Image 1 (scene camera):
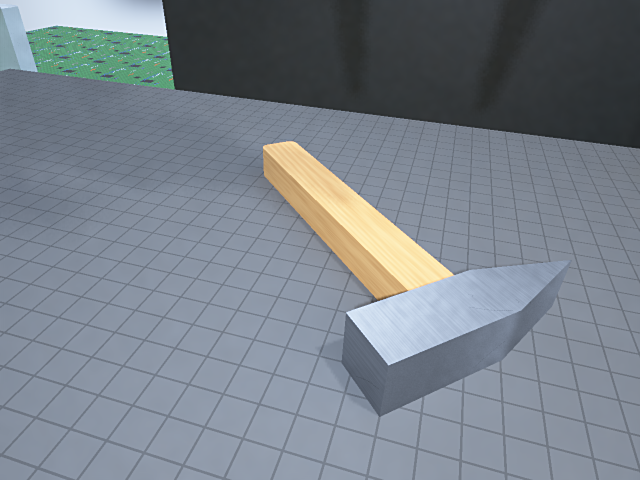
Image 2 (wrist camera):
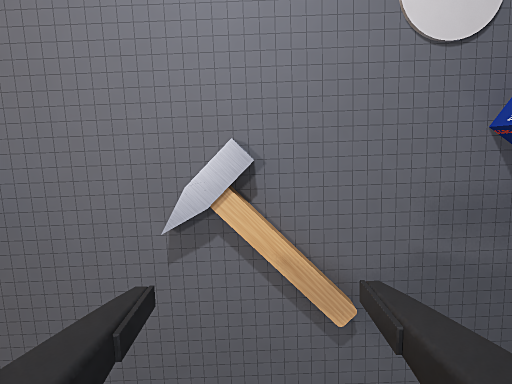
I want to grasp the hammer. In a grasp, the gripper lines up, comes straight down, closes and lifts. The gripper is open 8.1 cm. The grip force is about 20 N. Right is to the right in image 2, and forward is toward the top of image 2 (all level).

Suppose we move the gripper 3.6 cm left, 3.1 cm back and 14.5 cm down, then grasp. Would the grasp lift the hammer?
No

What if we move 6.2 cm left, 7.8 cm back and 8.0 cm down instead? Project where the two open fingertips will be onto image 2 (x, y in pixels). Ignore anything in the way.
[104, 350] and [224, 347]

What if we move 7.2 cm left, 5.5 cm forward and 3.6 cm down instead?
[23, 153] and [191, 149]

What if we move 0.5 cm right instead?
[168, 294] and [372, 289]
